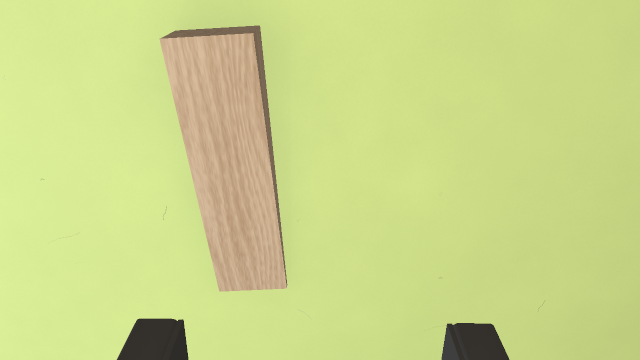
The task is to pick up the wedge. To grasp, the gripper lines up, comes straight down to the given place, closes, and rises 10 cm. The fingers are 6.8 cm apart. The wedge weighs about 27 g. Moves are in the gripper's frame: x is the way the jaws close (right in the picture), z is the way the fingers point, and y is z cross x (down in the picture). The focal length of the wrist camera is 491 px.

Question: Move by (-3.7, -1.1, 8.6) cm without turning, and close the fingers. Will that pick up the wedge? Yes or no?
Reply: Yes

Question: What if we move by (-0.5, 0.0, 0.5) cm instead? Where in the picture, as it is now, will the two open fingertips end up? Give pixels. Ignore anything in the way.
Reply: (173, 329) and (420, 333)

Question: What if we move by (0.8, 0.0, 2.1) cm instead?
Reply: (230, 294) and (453, 298)

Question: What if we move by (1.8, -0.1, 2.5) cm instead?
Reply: (263, 284) and (481, 288)

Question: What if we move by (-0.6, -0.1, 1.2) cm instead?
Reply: (175, 308) and (411, 311)

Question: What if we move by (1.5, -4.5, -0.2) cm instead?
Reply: (232, 195) and (535, 200)
